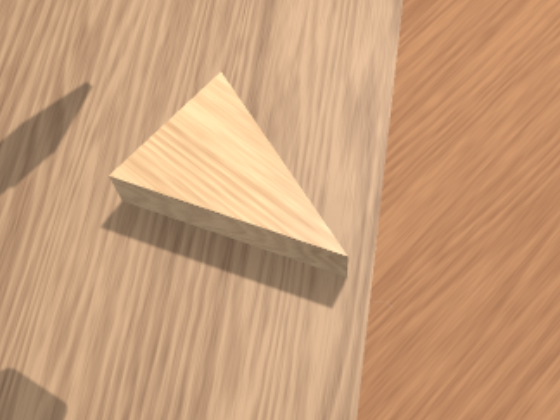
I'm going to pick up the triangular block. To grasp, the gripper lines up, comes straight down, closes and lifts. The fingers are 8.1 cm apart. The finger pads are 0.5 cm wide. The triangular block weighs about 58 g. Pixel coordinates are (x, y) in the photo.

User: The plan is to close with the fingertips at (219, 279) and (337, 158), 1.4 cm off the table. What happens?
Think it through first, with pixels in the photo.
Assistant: Way in: clear.
The fingers overlap it by 1.0 cm from their tips.
Width at the pads: 2.8 cm
Once gripped, the pads press on it about 20° from head-on.
Weight: about 58 g
Center of mass: (227, 177), 3.4 cm horizontally from the middle of where it's gripped
The pads can hold that.
Answer: It's held firmly, and lifts cleanly.
